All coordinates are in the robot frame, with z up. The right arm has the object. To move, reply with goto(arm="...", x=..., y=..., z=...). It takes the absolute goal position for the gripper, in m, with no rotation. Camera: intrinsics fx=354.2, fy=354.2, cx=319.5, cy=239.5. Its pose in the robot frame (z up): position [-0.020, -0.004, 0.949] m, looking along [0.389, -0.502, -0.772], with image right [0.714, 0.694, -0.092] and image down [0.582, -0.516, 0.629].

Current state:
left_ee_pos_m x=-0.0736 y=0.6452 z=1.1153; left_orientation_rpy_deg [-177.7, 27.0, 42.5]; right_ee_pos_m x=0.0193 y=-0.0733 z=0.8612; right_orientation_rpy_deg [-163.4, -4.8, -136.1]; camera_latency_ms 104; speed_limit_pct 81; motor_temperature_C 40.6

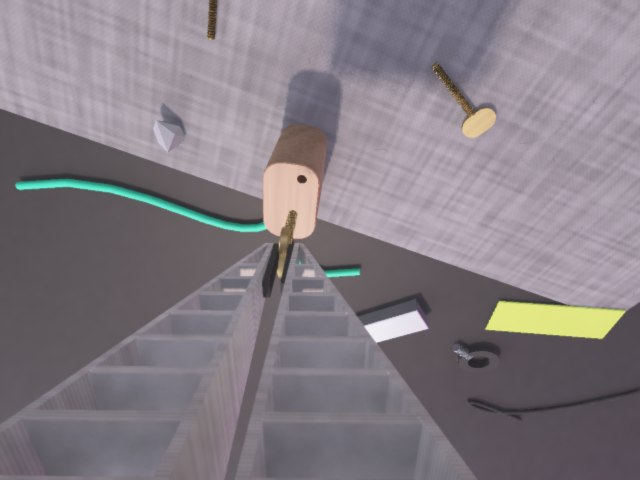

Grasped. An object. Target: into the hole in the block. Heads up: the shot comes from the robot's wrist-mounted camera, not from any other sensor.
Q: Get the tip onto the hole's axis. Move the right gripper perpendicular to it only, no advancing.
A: goto(arm="right", x=0.0175, y=-0.0702, z=0.8612)
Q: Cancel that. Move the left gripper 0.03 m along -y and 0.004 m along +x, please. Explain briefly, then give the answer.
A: Now at x=-0.0736 y=0.6452 z=1.1153
Move by x=0.0040 y=-0.0300 z=0.0000
x: -0.0736 + 0.0040 = -0.0696
y: 0.6452 - 0.0300 = 0.6152
z: 1.1153 + 0.0000 = 1.1153
So: goto(arm="left", x=-0.0696, y=0.6152, z=1.1153)
